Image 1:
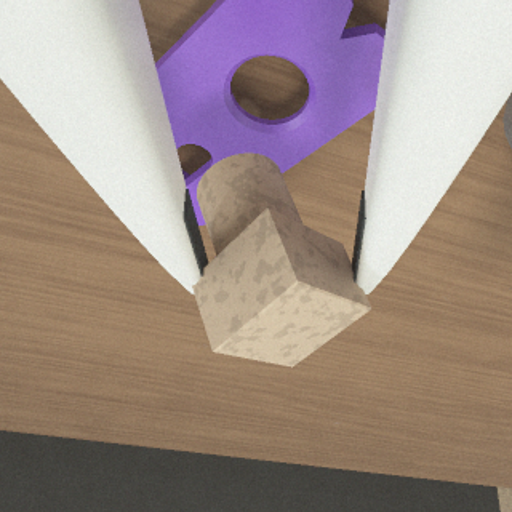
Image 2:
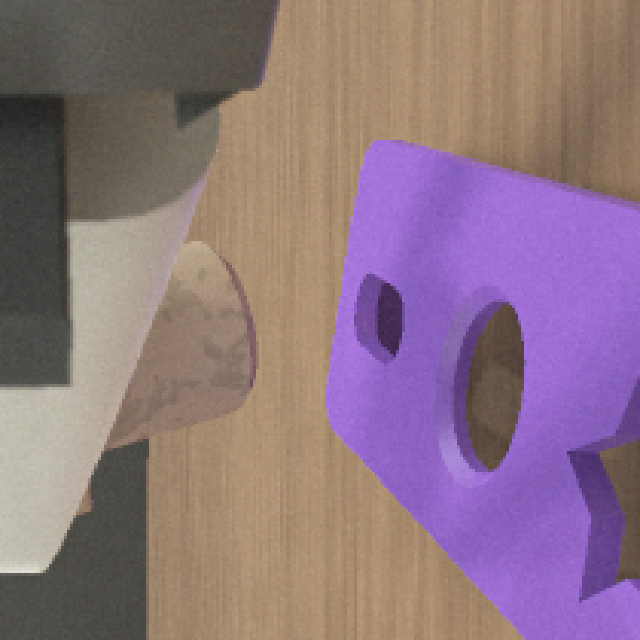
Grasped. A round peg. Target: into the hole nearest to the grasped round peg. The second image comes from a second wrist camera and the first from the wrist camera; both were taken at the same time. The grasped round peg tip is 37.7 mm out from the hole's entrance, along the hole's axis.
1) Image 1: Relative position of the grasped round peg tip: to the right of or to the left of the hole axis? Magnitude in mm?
left, 8 mm
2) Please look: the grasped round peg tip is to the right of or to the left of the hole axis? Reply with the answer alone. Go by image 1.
left
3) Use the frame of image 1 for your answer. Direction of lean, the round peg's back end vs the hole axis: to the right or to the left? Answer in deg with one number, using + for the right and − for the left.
19
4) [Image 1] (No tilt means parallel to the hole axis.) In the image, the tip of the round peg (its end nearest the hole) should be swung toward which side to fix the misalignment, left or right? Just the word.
right
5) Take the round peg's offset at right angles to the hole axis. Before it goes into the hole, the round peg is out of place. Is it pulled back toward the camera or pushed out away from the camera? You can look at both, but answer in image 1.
Pulled back
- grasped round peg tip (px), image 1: (237, 182)
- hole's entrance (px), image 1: (270, 96)
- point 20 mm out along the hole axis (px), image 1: (268, 142)
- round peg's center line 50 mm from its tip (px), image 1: (293, 328)
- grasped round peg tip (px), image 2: (224, 324)
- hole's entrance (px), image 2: (476, 387)
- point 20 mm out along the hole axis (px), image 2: (344, 383)
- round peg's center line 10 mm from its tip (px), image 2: (161, 342)
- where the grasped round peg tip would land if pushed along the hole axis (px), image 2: (473, 333)
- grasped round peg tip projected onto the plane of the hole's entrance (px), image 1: (243, 91)
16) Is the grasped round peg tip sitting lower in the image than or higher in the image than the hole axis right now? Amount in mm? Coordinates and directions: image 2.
higher, 8 mm
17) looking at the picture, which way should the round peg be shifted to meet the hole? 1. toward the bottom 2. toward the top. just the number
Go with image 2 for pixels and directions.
1
